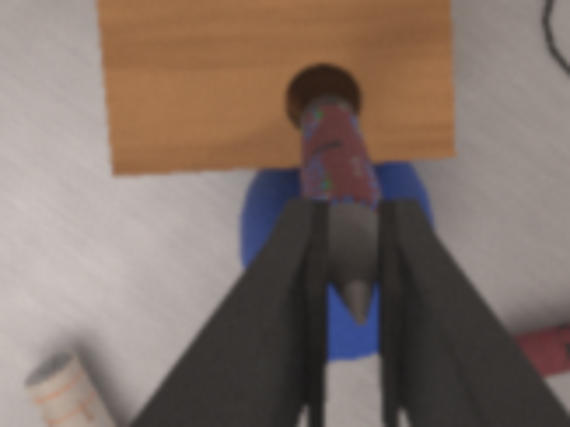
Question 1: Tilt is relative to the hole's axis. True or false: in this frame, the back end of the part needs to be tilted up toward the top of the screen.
False
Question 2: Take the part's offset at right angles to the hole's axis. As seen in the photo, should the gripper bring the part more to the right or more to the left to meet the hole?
It should bring it more to the left.
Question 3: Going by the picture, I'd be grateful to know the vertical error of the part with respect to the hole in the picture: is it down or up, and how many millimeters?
Down, 6.2 mm
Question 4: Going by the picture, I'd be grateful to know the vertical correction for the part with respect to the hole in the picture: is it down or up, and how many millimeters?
Up, 6.2 mm
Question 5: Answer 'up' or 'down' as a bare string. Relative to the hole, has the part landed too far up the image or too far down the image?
down
